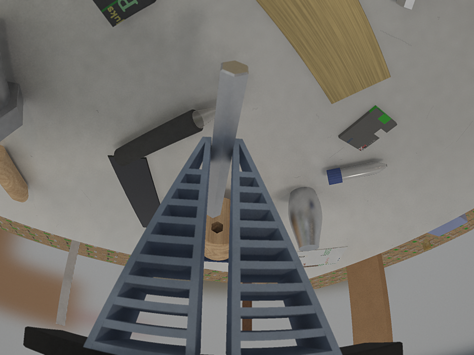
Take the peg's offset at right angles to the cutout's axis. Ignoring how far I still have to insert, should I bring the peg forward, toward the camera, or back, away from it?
I should bring it back.
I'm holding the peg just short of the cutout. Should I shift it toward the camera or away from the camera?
I should shift it away from the camera.
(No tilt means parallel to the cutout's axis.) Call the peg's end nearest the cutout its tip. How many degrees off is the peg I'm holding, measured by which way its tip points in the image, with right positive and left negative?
-2°
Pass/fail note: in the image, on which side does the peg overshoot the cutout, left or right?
Left
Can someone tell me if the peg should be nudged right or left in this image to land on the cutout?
It should be nudged right.
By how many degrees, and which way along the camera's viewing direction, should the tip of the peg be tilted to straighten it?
2° away from the camera
